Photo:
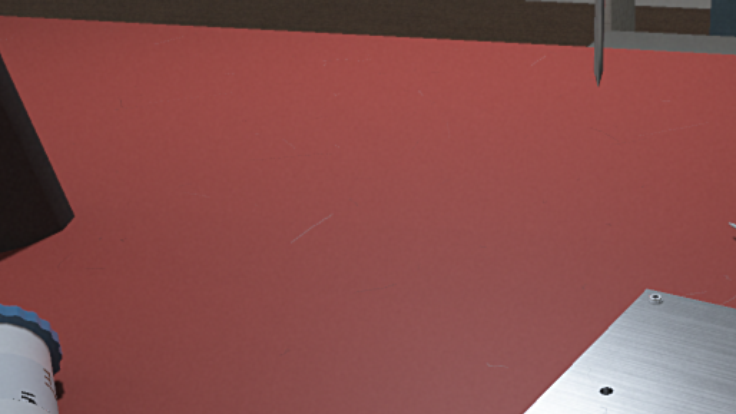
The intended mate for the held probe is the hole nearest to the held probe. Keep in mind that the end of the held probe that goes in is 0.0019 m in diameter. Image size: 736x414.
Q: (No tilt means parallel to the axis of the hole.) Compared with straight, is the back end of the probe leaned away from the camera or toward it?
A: Away from the camera
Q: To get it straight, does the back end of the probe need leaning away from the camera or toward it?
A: Toward the camera
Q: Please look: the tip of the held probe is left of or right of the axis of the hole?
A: right
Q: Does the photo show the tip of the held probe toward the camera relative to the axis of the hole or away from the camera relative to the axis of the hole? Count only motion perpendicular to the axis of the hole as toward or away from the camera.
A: away
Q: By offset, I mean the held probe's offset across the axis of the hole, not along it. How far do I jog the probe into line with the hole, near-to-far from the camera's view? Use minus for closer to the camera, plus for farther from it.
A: -2.7 mm
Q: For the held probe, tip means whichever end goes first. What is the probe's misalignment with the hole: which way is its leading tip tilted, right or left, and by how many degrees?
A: Left, 4 degrees
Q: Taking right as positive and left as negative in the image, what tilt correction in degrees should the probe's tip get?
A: 4°
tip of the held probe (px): (598, 86)
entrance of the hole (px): (606, 391)
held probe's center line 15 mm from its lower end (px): (599, 4)
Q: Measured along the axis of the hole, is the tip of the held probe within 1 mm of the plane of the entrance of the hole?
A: no
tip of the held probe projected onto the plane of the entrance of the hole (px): (611, 384)
